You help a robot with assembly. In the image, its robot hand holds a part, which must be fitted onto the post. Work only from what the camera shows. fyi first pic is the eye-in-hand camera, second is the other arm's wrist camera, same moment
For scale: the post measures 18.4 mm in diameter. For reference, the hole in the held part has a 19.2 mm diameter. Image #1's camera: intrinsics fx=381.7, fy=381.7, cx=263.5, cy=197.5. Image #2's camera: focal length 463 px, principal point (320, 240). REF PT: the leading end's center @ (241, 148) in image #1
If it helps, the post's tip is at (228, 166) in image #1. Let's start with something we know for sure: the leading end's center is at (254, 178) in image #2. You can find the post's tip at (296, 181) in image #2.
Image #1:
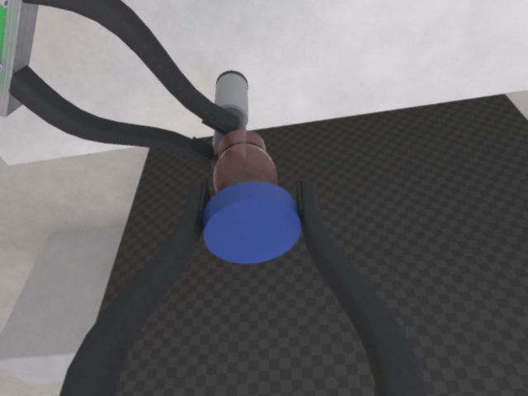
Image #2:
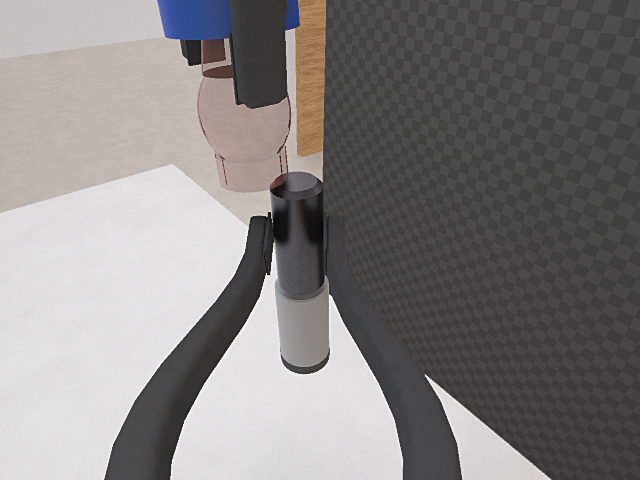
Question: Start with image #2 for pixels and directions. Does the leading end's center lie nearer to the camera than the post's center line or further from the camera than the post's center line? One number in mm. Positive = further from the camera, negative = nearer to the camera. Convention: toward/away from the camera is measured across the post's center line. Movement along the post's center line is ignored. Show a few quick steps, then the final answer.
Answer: Image #2: leading end at (254, 178), post at (296, 181)
Image #1: leading end at (241, 148), post at (228, 166)
Let g be the gap along the axis, d the offset away from image #2's camera, and s the offset to the right in image #2
s ≈ -13.9 mm
In image #2 it looks 1.5 mm out along the axis: 0.89 g + 0.46 d + 0.02 s = 1.5
In image #1 it looks 5.9 mm across the axis (right is positive): 0.95 d - 0.3 s = 5.9
Solving: g = 1.1 mm, d = 1.8 mm
So: 1.8
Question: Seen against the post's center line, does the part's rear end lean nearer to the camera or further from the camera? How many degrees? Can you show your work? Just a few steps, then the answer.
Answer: If it were straight, the part would be seen about 63° from end-on
It's seen about 68° from end-on
Its rear end leans 68 - 63 = 5° further from the camera, so its leading end points nearer to the camera
So: 5° further
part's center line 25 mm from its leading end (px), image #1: (246, 182)
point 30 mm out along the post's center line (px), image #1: (226, 208)
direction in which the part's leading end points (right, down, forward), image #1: [-0.12, -0.69, 0.71]
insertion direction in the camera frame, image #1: [-0.04, -0.70, 0.72]
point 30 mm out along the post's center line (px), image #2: (291, 92)
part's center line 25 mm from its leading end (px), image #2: (243, 103)
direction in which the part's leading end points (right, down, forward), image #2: [0.06, 0.86, 0.51]
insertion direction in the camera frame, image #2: [0.02, 0.82, 0.57]
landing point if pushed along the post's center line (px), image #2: (254, 181)
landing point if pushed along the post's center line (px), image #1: (241, 147)
